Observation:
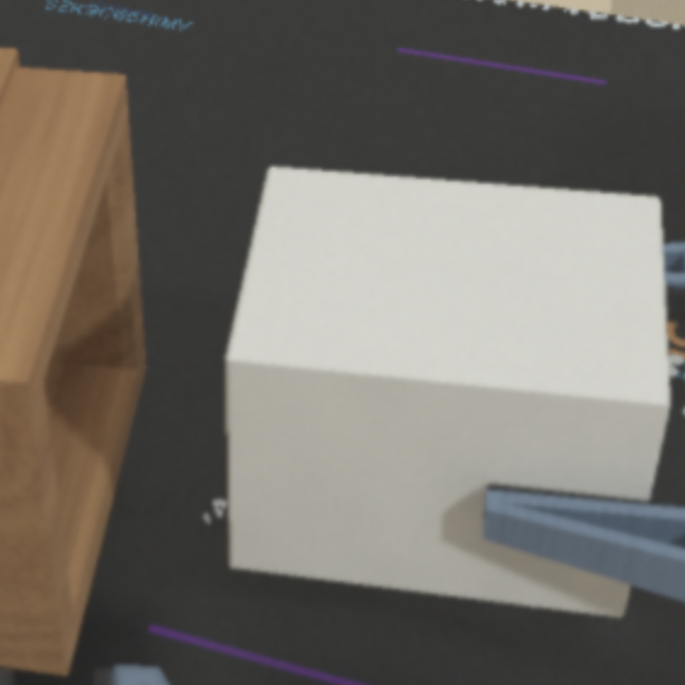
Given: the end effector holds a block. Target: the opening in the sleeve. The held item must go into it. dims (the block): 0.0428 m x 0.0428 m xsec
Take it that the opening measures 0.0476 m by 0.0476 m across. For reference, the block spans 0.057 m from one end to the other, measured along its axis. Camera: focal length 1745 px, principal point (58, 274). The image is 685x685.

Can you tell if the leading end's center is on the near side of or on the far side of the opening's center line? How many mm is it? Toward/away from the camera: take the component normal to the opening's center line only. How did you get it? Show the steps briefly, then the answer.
Leading end at (248, 365), opening at (96, 374)
Gap along the axis ≈ 22.5 mm
Pushed straight in, it lands at (102, 350)
Its miss has a component of 3.6 px to the far side
Scale that way ≈ 1.23 px/mm
Offset = 3.6 / 1.23 = 2.9 mm
=> Far side, 2.9 mm

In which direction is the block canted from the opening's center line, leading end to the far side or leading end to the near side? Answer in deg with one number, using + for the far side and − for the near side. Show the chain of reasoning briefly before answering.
If it were straight, the block would be seen about 84° from end-on
It's seen about 84° from end-on
Its rear end leans 84 - 84 = 0°
=> 0
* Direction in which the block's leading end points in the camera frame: [-0.97, -0.09, 0.22]
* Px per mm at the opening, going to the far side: 1.2
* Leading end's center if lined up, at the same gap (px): (244, 390)
